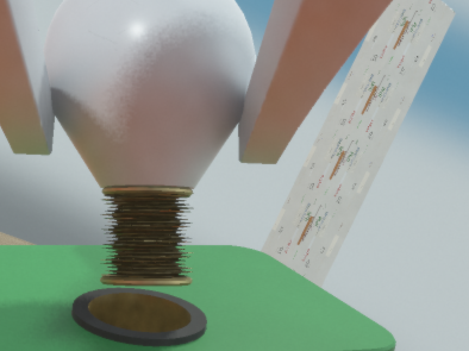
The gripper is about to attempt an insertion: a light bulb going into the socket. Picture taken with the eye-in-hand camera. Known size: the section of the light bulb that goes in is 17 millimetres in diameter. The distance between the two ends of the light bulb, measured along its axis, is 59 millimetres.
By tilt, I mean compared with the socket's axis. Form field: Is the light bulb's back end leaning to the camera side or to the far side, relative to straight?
The back end leans 16° to the far side.
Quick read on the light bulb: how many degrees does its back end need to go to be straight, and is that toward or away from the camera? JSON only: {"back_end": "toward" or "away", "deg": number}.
{"back_end": "toward", "deg": 16}
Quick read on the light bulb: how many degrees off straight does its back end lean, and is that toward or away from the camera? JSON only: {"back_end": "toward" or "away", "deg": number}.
{"back_end": "away", "deg": 16}
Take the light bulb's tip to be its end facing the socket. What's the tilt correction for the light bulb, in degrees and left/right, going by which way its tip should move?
6° left
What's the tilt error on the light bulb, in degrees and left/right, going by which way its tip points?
6° right
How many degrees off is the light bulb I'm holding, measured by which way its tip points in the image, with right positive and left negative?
6°
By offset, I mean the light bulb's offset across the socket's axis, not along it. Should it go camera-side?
Yes.
